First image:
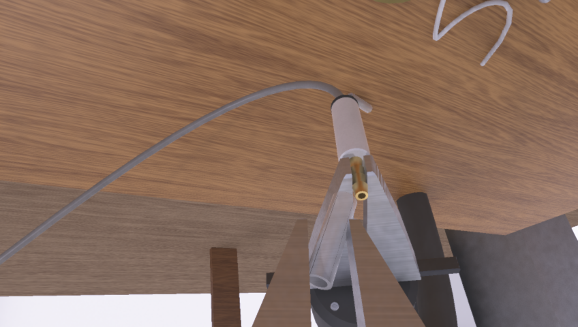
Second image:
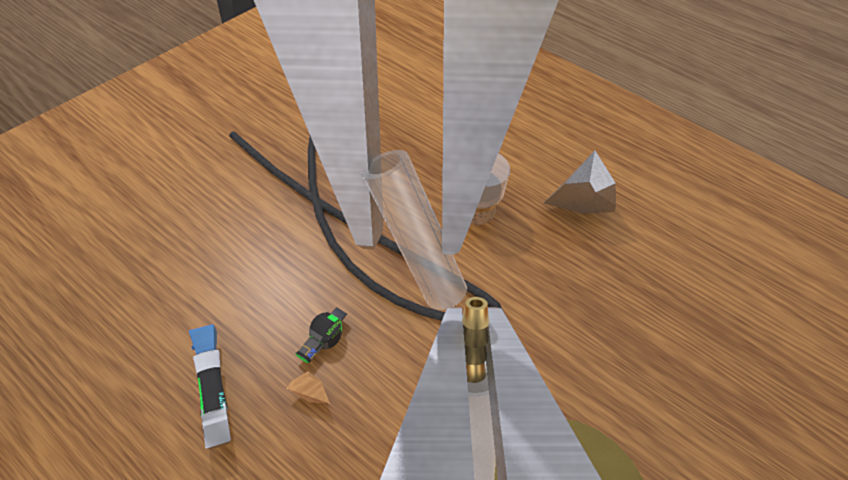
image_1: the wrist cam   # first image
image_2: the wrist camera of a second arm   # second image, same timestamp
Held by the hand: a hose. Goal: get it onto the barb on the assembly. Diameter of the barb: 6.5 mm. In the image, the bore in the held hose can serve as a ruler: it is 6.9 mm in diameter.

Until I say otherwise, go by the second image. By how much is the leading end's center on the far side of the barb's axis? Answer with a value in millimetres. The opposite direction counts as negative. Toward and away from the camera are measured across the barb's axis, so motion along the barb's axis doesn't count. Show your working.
The second image: leading end at (446, 294), barb at (476, 303)
The first image: leading end at (344, 199), barb at (361, 195)
Let g be the gap along the axis, d the offset away from the second image's camera, and s the offset to the right in the second image
s ≈ -6.8 mm
In the second image it looks 1.6 mm out along the axis: 0.81 g + 0.58 d + 0.02 s = 1.6
In the first image it looks 0.2 mm out along the axis: 0.7 g - 0.7 d + 0.13 s = 0.2
Solving: g = 1.9 mm, d = 0.3 mm
=> 0.3

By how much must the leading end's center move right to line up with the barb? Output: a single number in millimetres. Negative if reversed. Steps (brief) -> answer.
Leading end at (446, 294), barb at (476, 303)
Gap along the axis ≈ 1.8 mm
Pushed straight on, it lands at (446, 301)
Its miss has a component of 29.6 px left
Scale that way ≈ 4.34 px/mm
Offset = 29.6 / 4.34 = 6.8 mm
=> 6.8

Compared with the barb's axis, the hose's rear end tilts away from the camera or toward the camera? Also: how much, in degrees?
toward, 8°

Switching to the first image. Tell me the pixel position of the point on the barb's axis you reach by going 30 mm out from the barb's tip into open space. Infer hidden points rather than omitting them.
(373, 257)

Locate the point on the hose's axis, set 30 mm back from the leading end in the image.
(323, 265)

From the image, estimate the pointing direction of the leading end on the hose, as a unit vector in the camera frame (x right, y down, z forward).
[0.34, -0.71, 0.62]

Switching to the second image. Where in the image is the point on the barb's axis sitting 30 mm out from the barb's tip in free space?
(481, 183)

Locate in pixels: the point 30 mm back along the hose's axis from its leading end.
(397, 190)

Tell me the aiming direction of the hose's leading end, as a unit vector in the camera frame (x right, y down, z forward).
[0.36, 0.75, 0.55]

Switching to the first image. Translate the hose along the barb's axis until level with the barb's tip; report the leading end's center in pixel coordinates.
(344, 195)

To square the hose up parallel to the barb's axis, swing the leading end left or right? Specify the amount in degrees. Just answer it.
left, 21°
